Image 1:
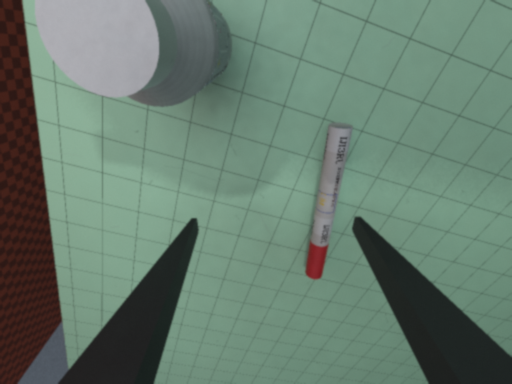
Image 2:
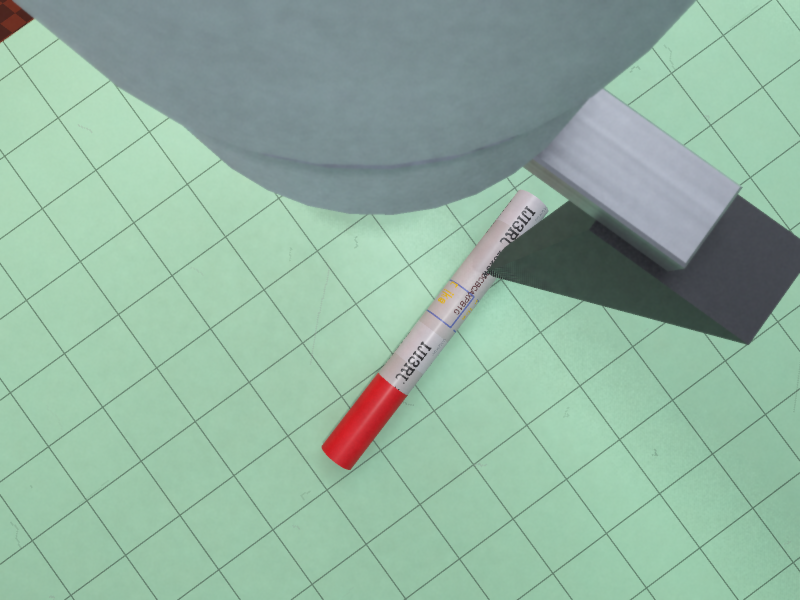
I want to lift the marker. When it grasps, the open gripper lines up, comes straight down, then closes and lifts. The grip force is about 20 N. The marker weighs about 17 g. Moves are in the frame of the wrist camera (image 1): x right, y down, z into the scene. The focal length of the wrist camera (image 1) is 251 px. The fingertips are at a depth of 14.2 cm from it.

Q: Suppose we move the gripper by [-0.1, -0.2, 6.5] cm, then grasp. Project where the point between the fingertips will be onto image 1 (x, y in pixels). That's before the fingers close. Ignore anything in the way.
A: [268, 211]

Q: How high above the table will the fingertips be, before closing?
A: 0.5 cm

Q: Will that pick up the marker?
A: No.
